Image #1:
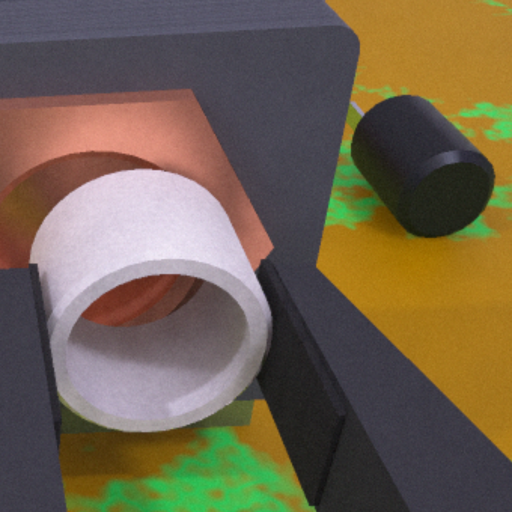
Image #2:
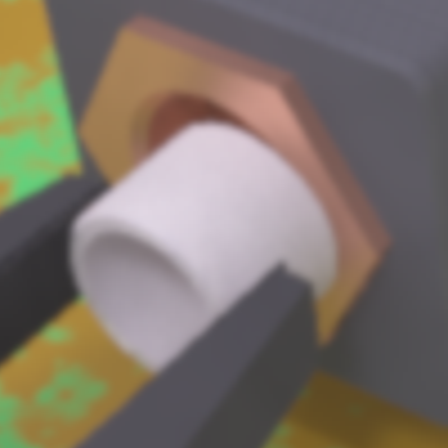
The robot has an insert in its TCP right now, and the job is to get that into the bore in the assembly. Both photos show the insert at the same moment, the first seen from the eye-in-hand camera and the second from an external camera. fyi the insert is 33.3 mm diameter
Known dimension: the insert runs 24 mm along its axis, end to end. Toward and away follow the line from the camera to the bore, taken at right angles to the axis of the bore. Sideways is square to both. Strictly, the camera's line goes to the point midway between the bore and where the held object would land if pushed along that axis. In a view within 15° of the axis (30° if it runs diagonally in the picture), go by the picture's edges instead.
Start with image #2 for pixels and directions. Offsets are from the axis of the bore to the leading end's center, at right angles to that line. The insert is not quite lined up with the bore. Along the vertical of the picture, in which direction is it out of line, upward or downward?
Downward
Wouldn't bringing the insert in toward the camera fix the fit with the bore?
No
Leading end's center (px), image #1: (131, 261)
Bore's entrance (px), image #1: (87, 256)
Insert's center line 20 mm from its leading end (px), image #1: (152, 333)
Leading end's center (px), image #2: (252, 214)
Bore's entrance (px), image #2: (222, 192)
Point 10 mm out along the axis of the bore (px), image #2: (181, 228)
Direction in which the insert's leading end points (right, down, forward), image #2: [0.56, -0.57, 0.60]
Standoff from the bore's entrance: 1.3 mm
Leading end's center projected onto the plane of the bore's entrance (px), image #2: (257, 209)
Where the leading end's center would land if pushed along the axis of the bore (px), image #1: (129, 257)
